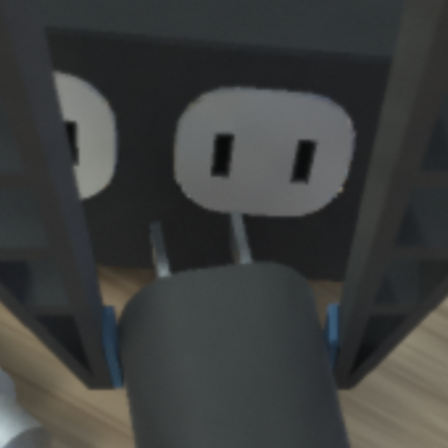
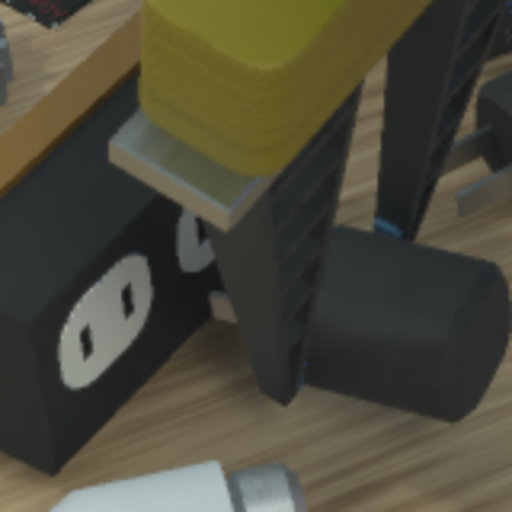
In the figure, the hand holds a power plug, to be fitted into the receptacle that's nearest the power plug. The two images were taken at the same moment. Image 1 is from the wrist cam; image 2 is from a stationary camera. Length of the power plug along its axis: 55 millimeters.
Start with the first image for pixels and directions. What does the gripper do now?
Tilt the power plug's back end 10 degrees left and 3 degrees to the far side, pivoting on its tip. Twist it 5 degrees clockwise, as seen from its back end. Shift the power plug 10.6 mm right and 6.0 mm to the near side. Then slide it straight in.

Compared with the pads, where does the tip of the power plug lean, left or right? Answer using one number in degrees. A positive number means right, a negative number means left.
-10

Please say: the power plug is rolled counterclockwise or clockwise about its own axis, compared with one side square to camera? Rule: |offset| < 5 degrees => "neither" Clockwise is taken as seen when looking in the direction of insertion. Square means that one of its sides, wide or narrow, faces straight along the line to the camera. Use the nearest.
Clockwise
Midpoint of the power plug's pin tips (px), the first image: [195, 231]
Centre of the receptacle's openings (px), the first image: [263, 158]
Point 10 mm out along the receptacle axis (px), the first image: [263, 212]
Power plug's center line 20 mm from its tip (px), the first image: [215, 332]
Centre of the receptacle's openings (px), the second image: [221, 208]
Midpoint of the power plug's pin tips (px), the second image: [226, 279]
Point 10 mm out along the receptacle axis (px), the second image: [263, 227]
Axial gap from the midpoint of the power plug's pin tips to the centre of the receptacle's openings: 7.7 mm
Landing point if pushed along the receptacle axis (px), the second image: [193, 264]
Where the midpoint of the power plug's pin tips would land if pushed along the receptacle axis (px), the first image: [195, 192]

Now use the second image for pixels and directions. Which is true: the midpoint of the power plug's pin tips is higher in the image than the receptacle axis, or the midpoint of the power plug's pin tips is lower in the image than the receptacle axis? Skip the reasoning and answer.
Lower

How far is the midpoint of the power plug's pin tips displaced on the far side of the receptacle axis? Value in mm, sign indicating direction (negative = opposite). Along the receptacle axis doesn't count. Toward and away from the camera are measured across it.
-0.6
